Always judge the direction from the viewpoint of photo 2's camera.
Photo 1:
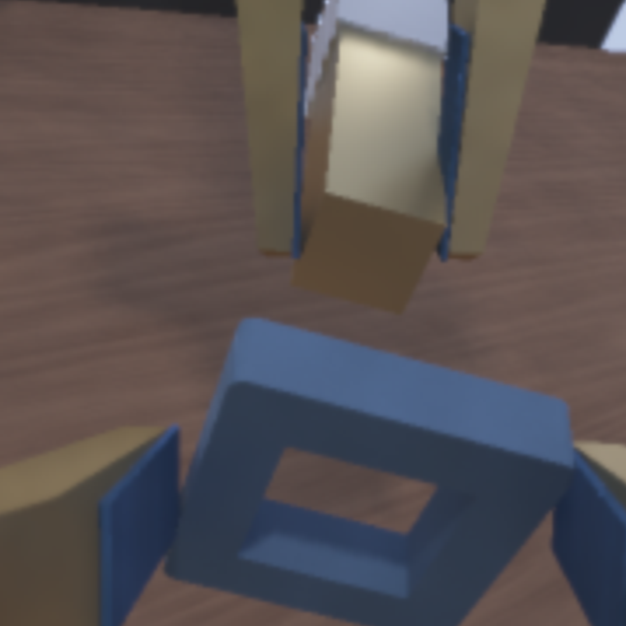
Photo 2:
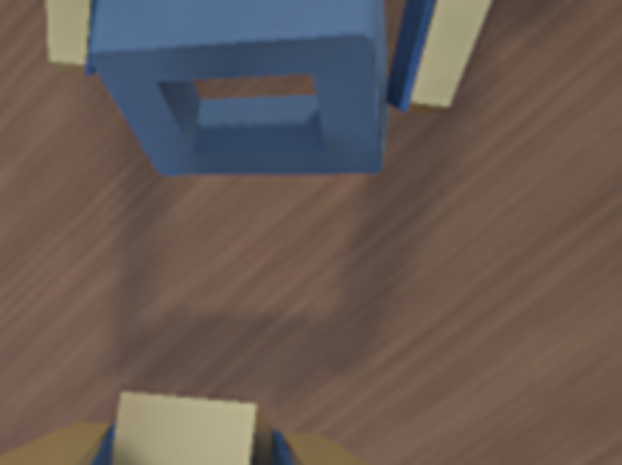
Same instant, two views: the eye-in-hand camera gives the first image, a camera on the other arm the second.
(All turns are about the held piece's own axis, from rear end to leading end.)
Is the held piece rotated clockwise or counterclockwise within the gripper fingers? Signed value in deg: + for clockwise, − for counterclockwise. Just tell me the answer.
-18
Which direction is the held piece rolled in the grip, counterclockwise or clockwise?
counterclockwise
